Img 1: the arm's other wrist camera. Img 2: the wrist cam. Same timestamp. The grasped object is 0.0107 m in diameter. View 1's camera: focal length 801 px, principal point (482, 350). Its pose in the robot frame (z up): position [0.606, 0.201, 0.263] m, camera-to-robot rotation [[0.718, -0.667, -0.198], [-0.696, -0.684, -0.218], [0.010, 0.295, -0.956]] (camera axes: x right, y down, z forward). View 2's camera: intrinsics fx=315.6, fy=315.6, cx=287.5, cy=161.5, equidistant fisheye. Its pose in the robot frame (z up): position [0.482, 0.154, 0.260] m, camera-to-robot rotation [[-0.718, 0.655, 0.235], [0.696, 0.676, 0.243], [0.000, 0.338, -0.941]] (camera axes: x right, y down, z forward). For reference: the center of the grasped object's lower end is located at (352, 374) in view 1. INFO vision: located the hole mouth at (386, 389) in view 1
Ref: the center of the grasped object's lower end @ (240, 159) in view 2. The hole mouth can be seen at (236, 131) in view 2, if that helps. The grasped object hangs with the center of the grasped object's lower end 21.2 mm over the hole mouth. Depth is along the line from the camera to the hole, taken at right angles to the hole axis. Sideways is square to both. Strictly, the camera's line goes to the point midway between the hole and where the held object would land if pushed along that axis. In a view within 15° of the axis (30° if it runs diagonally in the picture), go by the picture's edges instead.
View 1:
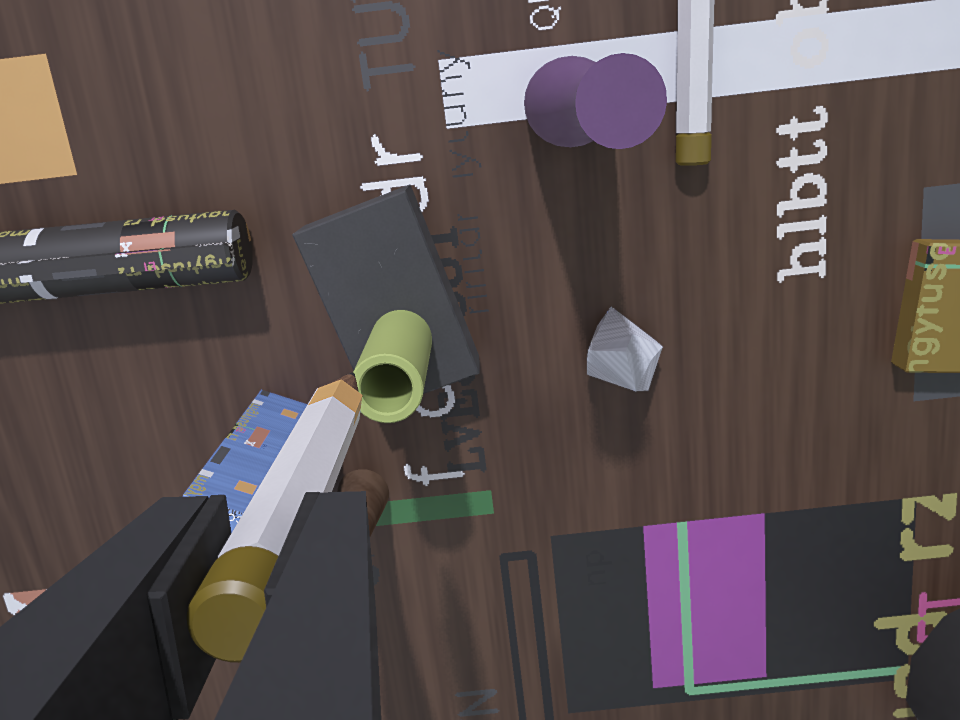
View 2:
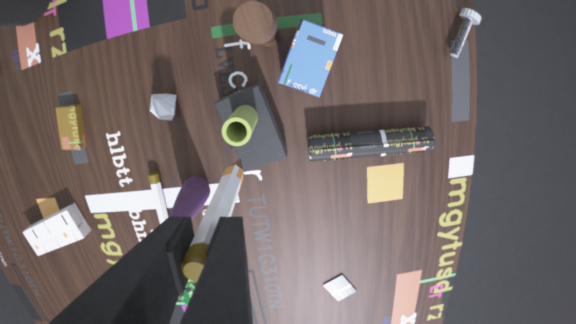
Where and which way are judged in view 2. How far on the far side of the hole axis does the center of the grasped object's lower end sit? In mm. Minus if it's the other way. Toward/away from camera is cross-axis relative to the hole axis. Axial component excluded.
+7.4
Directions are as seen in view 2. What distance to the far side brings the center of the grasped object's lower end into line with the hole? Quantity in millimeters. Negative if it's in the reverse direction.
-7.4
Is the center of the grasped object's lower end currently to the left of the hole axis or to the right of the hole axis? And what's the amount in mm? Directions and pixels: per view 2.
right, 10.0 mm
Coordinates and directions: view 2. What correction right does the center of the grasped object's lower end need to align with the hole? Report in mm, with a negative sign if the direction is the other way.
-10.0
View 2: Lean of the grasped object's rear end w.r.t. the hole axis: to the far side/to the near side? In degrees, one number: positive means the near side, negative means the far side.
-1.8
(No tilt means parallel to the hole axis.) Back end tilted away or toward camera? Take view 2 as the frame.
away
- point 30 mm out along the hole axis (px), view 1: (372, 434)
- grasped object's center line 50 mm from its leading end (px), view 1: (311, 460)
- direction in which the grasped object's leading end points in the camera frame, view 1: [-0.02, -0.26, 0.96]
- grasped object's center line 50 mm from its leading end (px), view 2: (223, 200)
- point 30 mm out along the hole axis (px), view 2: (227, 145)
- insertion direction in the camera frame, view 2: [0.00, -0.34, 0.94]
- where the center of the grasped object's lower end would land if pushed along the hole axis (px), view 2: (244, 148)
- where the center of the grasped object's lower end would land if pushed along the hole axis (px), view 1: (364, 347)
